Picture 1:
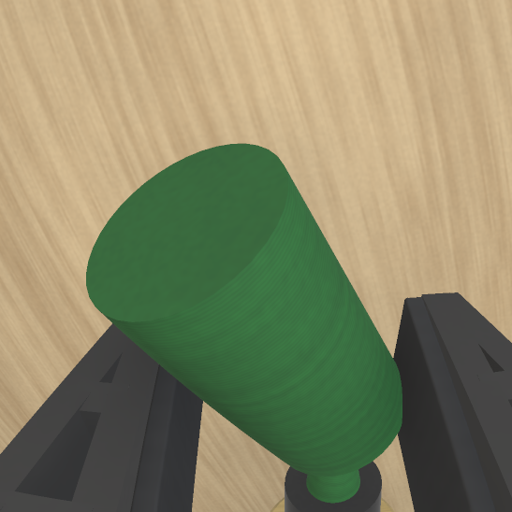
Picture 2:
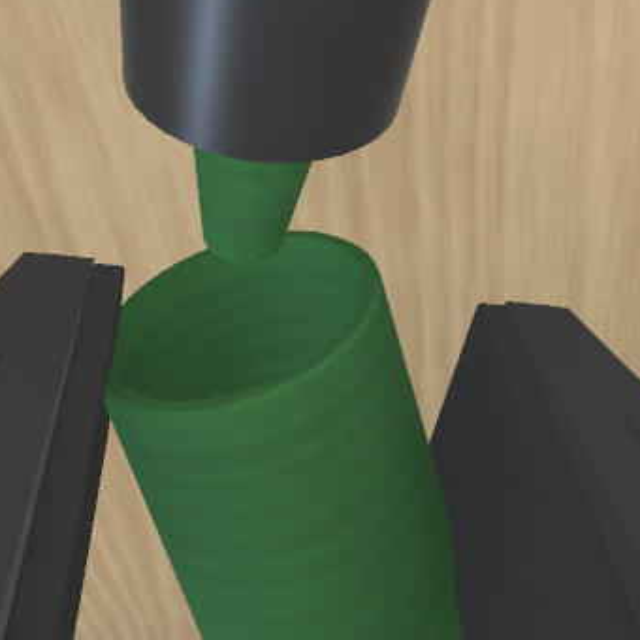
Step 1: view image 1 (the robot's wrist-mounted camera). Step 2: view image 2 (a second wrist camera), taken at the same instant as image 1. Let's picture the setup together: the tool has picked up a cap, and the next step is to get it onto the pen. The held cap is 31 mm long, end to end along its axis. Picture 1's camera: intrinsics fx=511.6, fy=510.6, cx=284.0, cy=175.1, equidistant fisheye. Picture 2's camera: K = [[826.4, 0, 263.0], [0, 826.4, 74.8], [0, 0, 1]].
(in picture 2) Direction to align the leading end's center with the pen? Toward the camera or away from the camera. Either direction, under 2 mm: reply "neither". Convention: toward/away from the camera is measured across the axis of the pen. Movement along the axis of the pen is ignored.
neither
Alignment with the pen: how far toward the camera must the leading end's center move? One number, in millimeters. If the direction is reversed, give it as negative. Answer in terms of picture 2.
-0.2
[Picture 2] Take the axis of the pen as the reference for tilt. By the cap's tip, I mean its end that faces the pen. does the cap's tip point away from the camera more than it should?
yes
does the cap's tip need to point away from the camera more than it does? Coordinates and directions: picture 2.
no
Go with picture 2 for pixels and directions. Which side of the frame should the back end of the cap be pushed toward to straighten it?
Left
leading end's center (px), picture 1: (334, 407)
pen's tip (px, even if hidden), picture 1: (334, 436)
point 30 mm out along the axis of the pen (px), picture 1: (334, 202)
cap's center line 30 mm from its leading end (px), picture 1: (186, 231)
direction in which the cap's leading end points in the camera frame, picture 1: [0.41, 0.72, 0.56]
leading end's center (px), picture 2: (234, 307)
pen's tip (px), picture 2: (243, 234)
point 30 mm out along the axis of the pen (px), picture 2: (204, 548)
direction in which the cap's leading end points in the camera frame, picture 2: [-0.28, -0.92, -0.28]
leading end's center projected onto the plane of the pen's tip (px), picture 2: (242, 236)
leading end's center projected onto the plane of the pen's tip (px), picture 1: (334, 437)
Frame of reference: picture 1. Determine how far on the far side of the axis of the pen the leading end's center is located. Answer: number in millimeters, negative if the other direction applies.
-0.2
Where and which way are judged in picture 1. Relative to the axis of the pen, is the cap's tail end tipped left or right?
left
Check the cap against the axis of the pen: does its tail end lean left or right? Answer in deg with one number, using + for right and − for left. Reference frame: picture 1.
-20
